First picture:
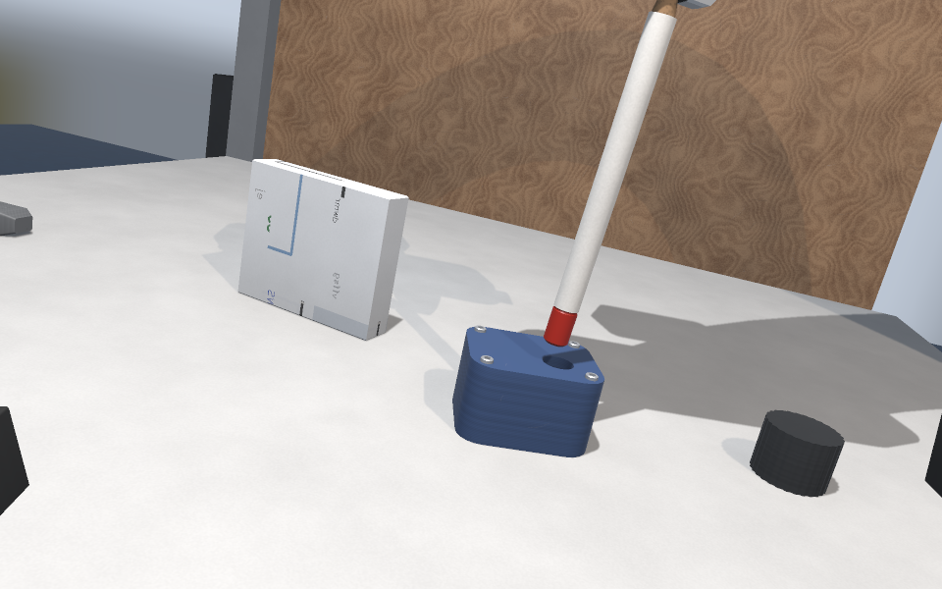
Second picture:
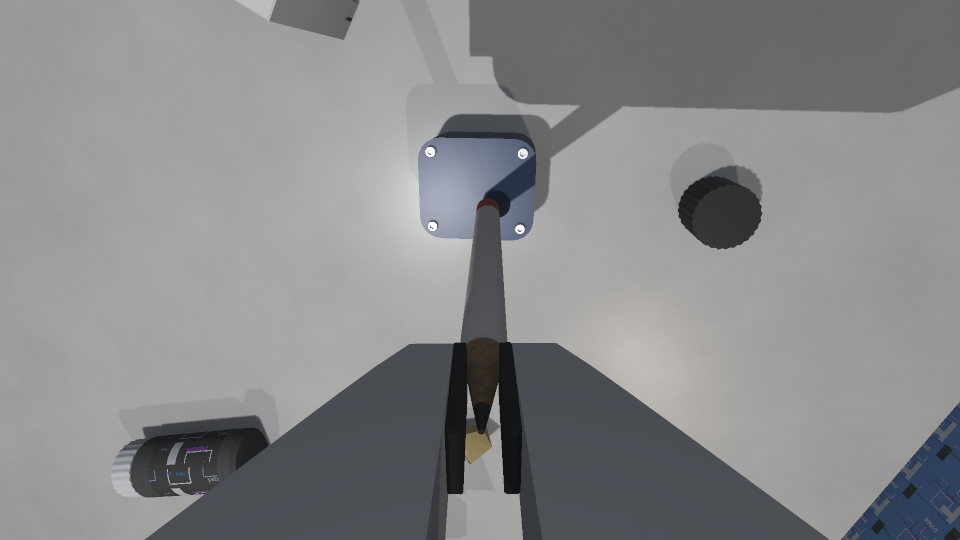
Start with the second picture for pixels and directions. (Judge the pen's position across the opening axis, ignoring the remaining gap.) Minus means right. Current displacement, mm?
3 mm
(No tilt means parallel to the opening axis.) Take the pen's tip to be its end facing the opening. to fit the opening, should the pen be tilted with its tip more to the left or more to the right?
right
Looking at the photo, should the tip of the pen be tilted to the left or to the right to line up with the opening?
To the right.
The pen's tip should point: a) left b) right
b
